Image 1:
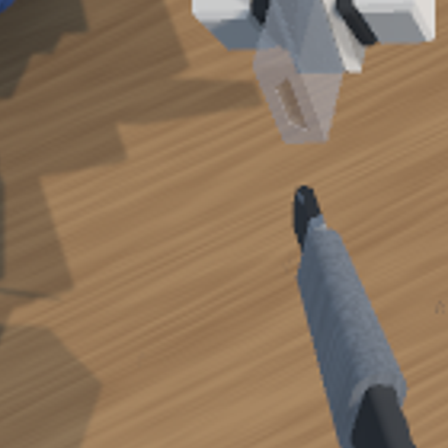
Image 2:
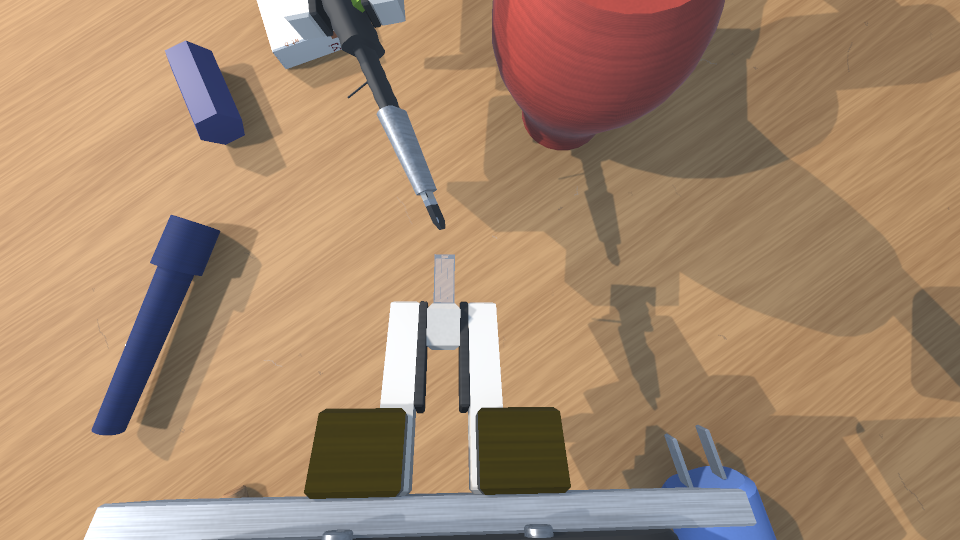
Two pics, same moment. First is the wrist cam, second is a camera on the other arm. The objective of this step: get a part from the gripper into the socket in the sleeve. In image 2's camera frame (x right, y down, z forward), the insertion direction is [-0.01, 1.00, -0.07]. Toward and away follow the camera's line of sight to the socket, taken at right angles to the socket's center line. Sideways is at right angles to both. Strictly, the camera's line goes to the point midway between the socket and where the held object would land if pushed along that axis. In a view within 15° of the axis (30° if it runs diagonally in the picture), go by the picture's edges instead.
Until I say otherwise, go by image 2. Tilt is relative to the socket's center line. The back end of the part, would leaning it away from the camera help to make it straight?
Yes
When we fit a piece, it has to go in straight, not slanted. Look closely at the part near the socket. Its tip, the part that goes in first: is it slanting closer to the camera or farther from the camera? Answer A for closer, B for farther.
B
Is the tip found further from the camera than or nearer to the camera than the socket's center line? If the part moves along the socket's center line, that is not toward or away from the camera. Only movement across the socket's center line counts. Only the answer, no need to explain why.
further
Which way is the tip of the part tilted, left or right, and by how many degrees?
Right, 25 degrees
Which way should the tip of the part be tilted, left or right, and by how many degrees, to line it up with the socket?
Left, 25 degrees
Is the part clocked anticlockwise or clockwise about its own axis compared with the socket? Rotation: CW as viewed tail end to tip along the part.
clockwise
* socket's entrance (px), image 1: [290, 105]
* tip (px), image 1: [297, 197]
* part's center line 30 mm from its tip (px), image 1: [359, 376]
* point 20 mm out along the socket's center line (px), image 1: [255, 239]
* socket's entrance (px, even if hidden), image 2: [444, 256]
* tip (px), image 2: [443, 229]
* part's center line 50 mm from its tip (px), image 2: [370, 64]
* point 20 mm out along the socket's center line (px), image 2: [445, 184]
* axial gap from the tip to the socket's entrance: 8.6 mm
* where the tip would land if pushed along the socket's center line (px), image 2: [442, 258]
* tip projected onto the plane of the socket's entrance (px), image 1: [310, 143]
